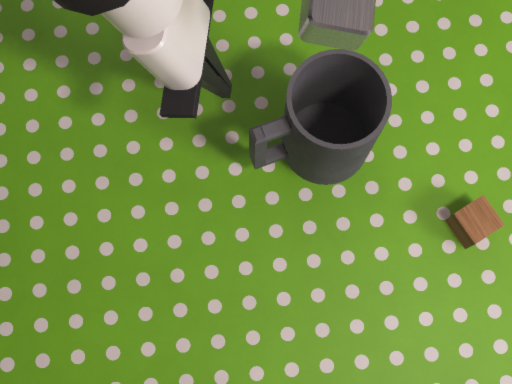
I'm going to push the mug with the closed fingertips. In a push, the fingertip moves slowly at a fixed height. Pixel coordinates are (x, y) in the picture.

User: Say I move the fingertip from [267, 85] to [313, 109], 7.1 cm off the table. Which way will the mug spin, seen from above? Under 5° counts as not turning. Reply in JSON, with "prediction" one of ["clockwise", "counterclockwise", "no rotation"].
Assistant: {"prediction": "no rotation"}
